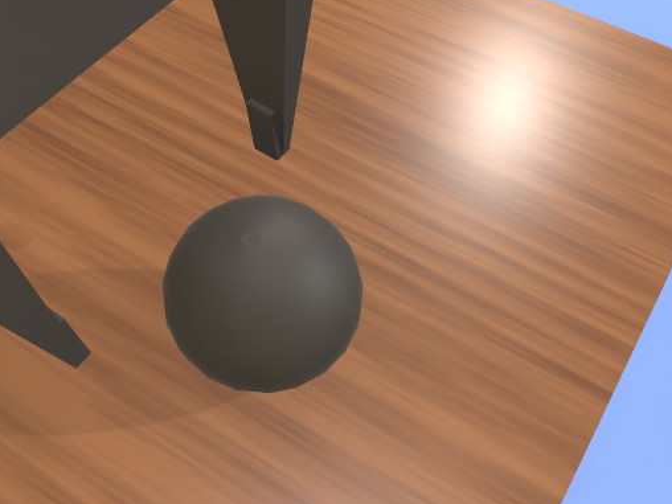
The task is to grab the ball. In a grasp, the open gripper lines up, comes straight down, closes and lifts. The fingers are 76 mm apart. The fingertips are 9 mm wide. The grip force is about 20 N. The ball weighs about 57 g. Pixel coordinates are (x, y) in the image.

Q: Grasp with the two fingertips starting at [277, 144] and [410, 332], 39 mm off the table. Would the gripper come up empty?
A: Yes
